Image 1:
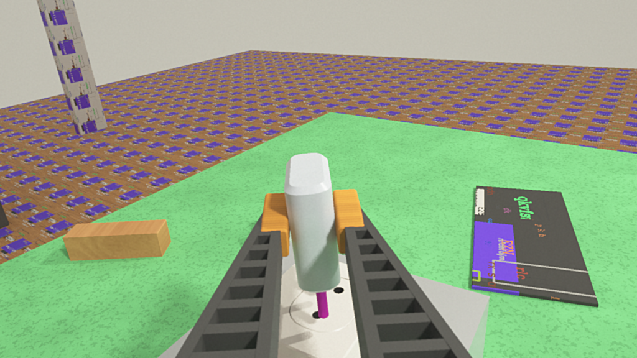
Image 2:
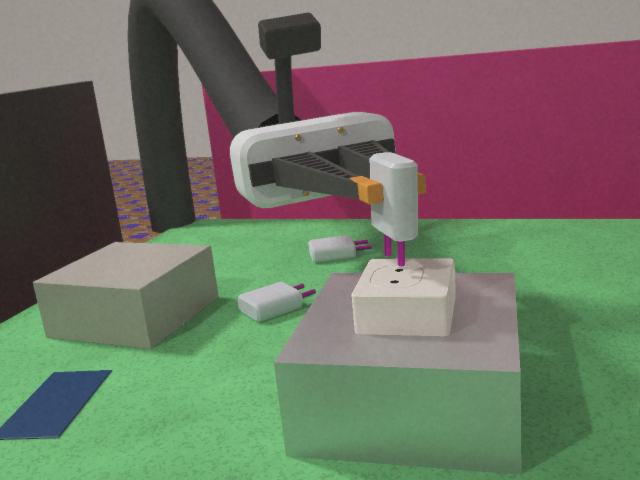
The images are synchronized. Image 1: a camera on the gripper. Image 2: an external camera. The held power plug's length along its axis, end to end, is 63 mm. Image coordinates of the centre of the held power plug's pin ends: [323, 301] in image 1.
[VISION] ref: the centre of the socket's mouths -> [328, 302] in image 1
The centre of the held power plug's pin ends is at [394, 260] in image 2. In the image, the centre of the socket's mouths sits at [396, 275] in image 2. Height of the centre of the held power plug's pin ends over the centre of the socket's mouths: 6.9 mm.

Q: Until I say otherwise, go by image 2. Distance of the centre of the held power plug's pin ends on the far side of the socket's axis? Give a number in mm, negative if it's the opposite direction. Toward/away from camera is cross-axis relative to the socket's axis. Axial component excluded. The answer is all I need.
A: +8.0

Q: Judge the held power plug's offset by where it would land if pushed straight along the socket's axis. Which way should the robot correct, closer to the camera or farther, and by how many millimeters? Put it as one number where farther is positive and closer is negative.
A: -8.0 mm

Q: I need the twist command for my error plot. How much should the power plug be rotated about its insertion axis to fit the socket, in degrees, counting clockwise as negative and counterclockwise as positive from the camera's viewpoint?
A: -33°

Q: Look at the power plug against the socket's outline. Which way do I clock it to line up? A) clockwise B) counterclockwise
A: A

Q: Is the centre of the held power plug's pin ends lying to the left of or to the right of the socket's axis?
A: left

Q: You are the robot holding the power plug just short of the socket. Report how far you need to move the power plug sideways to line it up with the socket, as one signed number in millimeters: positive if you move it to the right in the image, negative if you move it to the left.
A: +0.8 mm

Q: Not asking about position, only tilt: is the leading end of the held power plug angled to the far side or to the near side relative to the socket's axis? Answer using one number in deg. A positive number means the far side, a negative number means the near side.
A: +1

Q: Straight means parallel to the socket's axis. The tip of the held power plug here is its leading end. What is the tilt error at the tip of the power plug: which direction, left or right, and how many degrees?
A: Left, 3°

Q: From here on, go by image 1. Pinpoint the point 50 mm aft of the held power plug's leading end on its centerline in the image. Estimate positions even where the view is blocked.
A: [310, 198]

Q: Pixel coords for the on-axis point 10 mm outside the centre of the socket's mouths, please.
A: [327, 284]

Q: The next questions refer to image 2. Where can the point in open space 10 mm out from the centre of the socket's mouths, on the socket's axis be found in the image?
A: [395, 260]

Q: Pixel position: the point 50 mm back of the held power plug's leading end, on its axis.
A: [393, 179]

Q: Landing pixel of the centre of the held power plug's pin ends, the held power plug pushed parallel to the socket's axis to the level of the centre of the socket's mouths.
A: [395, 271]

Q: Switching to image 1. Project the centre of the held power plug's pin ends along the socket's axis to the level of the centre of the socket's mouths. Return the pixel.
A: [323, 314]

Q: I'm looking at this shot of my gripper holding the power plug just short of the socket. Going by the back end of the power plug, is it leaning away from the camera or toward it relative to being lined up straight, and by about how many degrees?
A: Away from the camera, 2°

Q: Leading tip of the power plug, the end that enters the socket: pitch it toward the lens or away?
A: Away
